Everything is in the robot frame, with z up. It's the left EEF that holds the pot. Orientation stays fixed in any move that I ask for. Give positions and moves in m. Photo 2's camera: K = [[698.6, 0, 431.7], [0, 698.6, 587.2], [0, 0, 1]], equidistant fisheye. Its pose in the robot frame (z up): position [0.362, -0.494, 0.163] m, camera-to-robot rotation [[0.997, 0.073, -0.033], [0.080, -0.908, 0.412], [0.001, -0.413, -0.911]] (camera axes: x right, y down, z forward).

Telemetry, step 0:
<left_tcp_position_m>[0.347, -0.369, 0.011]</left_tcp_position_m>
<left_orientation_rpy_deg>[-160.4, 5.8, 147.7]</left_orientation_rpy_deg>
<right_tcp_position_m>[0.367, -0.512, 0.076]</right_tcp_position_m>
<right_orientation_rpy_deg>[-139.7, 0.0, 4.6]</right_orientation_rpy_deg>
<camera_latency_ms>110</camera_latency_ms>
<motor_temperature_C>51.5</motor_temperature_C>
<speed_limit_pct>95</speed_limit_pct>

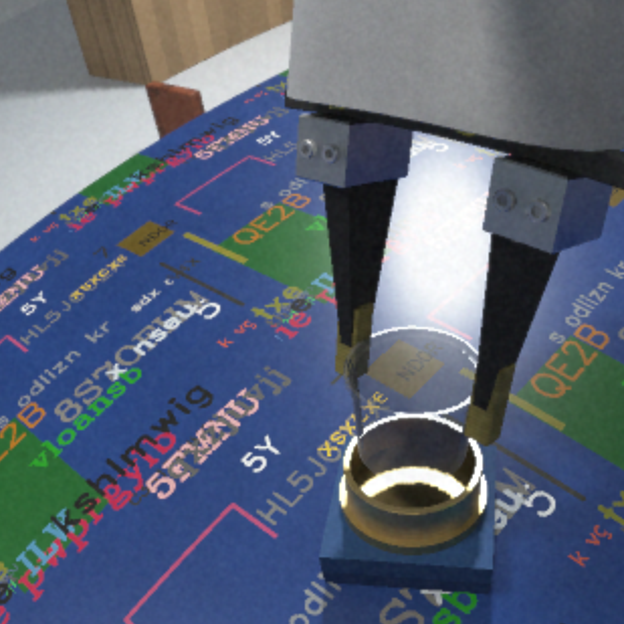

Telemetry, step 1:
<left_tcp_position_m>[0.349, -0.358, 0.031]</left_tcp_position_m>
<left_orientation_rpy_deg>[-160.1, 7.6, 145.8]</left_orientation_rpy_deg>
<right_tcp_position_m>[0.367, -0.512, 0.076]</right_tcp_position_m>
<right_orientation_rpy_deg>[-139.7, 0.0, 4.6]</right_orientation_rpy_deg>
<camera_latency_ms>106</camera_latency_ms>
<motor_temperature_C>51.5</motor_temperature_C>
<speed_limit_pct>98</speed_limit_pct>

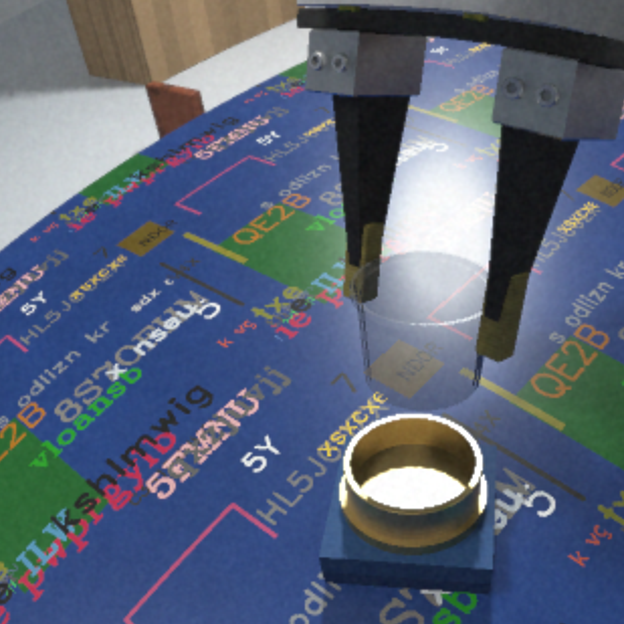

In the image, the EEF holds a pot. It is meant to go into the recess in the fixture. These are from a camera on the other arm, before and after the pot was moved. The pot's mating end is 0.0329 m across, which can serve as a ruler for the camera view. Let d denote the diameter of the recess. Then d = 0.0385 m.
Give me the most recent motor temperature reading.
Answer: 51.5 C
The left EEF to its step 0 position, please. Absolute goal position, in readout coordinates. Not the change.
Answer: [0.347, -0.369, 0.011]
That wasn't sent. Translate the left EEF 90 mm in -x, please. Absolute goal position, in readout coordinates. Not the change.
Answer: [0.259, -0.358, 0.031]
